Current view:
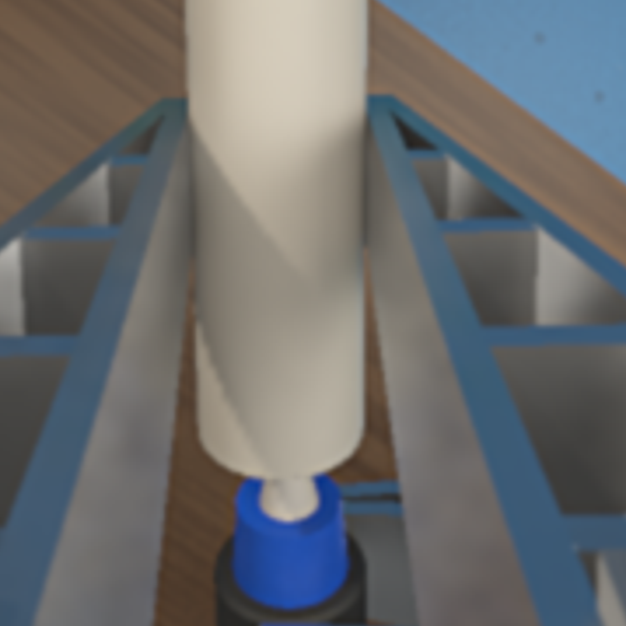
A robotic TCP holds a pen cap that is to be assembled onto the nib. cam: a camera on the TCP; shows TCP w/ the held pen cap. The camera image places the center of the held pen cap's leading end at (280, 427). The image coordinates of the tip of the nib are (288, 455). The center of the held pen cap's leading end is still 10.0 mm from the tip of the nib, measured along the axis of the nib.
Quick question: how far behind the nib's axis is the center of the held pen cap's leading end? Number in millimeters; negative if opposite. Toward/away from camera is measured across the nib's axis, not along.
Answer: -8

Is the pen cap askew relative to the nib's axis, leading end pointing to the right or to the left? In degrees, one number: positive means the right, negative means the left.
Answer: -0.6

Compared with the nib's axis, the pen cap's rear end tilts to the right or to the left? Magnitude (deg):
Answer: 0.6° right

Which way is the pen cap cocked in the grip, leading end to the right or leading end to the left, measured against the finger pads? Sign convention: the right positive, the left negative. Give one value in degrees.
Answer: -0.3

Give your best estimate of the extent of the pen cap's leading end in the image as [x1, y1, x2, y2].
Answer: [199, 378, 362, 481]

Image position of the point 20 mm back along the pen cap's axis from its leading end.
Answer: (278, 258)

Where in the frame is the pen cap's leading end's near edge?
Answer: (281, 481)

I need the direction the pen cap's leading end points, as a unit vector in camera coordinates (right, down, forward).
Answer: [0.01, 0.96, 0.29]

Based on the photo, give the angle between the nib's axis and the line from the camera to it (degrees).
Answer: 51.5

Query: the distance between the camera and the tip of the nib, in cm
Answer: 16.7 cm

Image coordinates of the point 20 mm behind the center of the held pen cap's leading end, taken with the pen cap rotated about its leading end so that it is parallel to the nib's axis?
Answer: (276, 260)

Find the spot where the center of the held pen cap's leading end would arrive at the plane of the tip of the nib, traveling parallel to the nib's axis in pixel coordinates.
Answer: (282, 505)

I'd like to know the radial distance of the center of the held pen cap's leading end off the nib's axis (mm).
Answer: 8
